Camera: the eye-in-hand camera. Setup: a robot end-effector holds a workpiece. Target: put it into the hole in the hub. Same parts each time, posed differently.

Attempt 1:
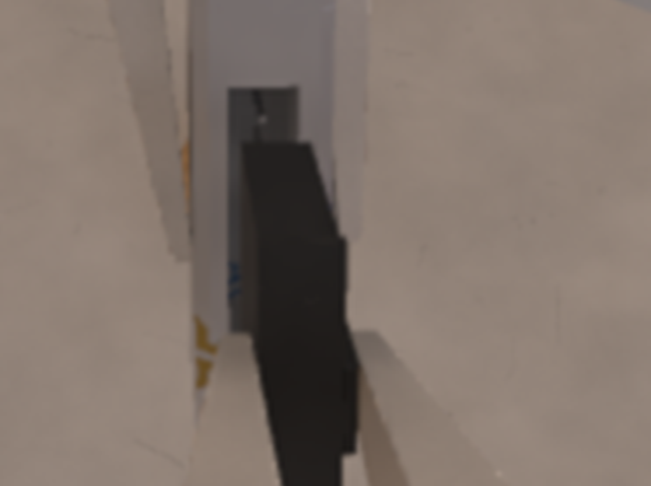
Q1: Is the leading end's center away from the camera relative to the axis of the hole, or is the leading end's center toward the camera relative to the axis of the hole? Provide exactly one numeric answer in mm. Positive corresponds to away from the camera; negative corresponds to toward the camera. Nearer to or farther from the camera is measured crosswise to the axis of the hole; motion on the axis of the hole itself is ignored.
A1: 0.0
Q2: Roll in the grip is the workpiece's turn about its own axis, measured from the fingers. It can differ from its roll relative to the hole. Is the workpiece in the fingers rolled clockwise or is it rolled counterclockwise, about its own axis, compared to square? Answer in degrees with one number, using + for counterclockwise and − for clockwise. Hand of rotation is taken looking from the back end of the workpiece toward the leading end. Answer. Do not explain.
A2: 0
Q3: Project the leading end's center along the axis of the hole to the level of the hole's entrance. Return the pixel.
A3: [262, 217]

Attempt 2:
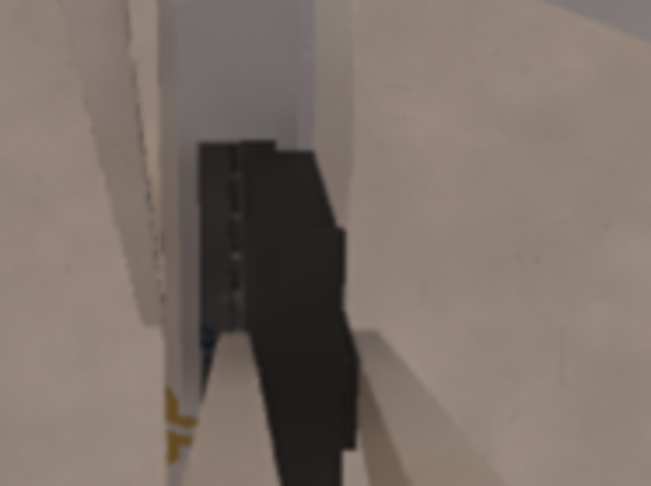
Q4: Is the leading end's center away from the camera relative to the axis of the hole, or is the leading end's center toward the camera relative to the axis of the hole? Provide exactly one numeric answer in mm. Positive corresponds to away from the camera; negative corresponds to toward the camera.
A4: 1.0
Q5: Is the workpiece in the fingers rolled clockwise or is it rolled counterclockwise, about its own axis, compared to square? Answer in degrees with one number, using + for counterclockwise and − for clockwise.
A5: 0
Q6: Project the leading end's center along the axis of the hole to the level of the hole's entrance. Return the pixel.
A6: [277, 284]
